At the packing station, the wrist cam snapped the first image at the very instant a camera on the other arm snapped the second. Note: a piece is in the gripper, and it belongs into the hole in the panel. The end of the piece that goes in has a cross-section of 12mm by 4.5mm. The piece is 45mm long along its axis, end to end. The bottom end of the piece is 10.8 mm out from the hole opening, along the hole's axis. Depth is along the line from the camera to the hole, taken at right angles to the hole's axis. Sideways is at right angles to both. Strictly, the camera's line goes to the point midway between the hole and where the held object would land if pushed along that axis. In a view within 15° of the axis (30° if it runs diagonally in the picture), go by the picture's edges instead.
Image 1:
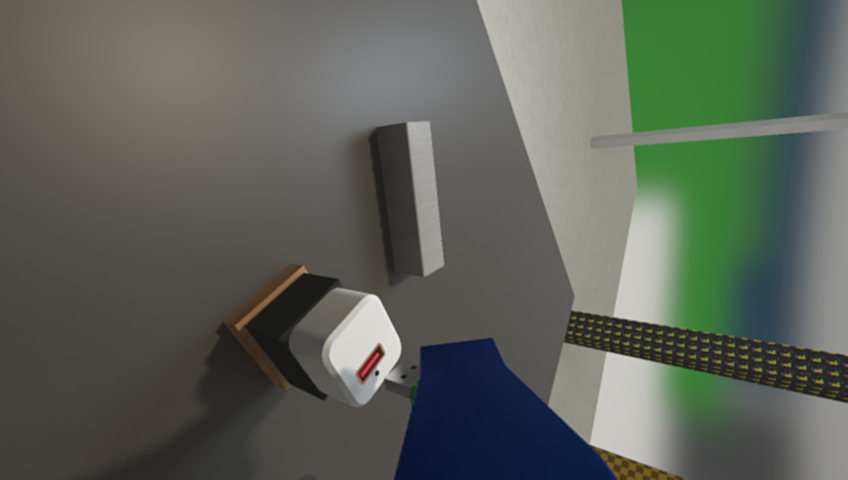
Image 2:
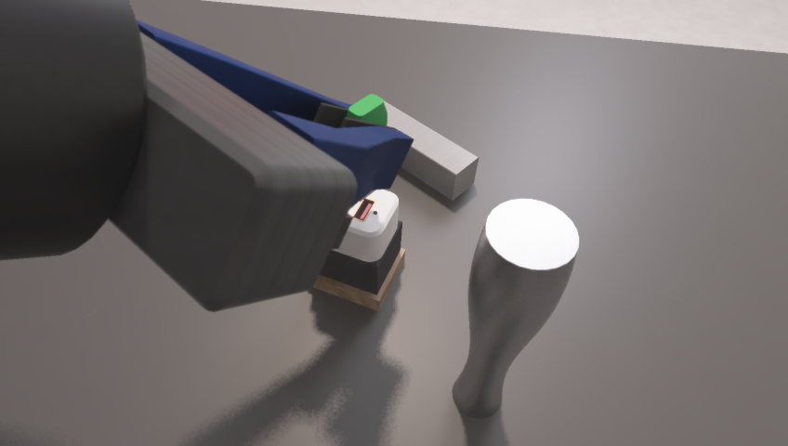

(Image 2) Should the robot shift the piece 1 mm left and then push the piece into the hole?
Not yet. Twist the piece 19° counterclockwise, as seen from its rear end. Then make that move, and slide it straight in.
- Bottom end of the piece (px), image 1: (396, 373)
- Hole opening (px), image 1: (371, 363)
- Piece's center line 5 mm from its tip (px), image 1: (408, 377)
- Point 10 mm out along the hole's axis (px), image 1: (393, 370)
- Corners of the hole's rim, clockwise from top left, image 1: (379, 344), (384, 353), (362, 382), (357, 373)
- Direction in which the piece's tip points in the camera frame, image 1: [-0.81, -0.06, 0.59]
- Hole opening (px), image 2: (364, 209)
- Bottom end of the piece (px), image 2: (366, 192)
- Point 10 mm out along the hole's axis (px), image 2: (364, 193)
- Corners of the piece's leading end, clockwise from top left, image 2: (352, 197), (371, 182), (379, 187), (360, 202)
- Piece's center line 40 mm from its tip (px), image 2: (366, 115)
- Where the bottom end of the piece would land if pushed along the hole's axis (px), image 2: (366, 209)
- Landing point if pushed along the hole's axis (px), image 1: (372, 364)
